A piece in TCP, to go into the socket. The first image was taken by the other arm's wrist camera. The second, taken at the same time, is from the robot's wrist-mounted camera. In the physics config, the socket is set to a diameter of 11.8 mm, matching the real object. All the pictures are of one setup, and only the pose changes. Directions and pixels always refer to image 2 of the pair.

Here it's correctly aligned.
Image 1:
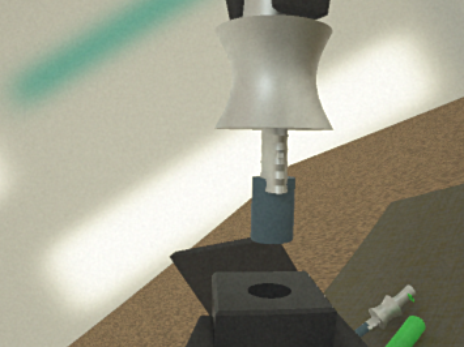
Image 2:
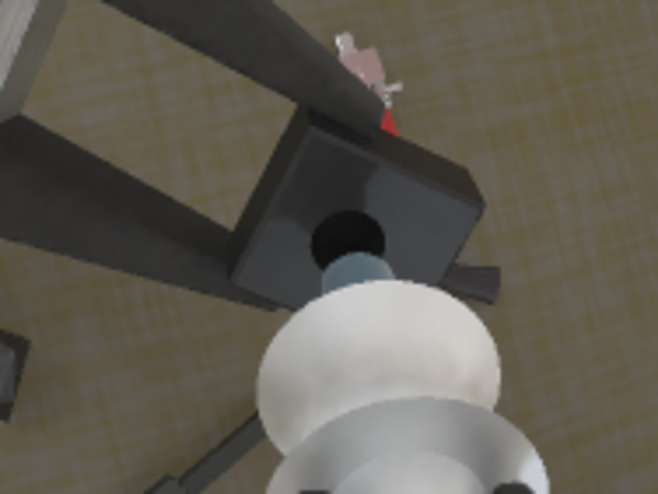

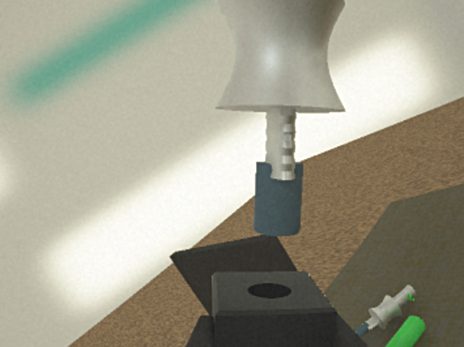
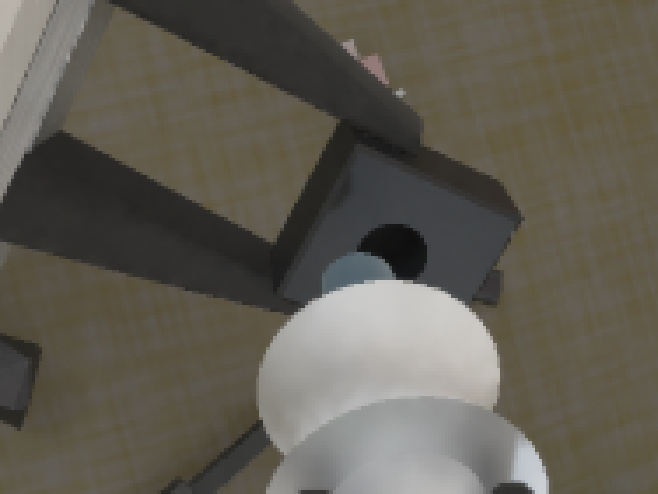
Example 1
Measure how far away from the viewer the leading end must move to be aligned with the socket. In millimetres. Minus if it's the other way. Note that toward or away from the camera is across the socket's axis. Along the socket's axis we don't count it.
7
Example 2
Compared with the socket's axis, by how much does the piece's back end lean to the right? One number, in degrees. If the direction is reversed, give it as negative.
-1
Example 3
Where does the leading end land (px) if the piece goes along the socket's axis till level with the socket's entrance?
(343, 233)
